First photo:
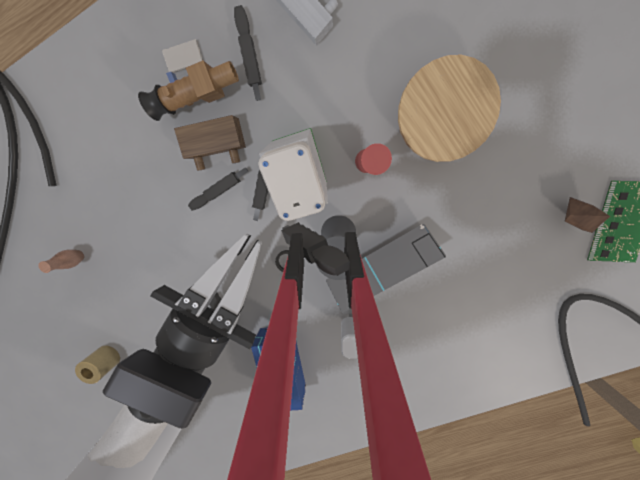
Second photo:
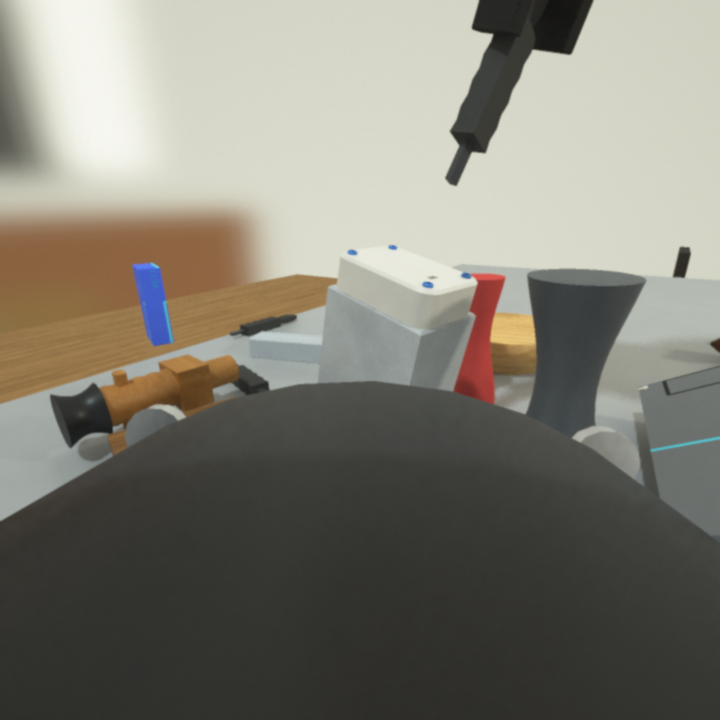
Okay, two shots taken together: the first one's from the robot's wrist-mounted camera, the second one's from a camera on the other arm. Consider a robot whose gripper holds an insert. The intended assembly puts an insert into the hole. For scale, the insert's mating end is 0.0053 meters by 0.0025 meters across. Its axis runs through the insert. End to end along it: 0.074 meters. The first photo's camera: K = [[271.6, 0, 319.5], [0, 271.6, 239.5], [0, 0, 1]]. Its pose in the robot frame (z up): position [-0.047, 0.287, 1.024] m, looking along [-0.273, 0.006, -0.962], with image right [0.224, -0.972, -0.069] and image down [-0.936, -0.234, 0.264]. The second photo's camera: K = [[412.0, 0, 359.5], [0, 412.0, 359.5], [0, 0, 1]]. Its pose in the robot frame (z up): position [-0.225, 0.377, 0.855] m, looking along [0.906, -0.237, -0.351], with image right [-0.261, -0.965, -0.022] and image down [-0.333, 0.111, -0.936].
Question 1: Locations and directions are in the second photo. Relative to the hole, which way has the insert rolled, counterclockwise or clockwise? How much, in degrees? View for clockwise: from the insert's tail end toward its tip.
Hard to tell from this view: somewhere between 22° clockwise and 7° counterclockwise. A closer look or another angle would help.
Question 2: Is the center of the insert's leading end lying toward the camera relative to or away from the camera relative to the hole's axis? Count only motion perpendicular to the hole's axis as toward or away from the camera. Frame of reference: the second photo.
toward
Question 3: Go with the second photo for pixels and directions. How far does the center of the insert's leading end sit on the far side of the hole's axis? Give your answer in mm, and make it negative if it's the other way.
-4.7
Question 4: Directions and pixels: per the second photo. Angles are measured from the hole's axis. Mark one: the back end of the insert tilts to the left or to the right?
right
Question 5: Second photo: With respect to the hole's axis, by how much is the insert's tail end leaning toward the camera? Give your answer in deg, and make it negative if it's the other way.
-25
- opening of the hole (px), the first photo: [296, 204]
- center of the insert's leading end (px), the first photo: [285, 227]
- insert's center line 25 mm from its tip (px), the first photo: [299, 237]
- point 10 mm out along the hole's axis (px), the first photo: [295, 209]
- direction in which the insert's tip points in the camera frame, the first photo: [-0.41, -0.25, 0.88]
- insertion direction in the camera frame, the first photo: [0.00, -0.47, 0.88]
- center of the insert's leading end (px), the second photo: [450, 182]
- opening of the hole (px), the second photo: [432, 277]
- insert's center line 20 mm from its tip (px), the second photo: [476, 122]
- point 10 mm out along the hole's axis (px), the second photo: [438, 251]
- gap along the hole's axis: 33.8 mm
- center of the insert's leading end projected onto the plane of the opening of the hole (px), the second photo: [427, 280]
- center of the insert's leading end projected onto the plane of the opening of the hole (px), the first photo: [290, 208]
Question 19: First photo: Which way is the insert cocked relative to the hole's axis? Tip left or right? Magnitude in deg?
20° left
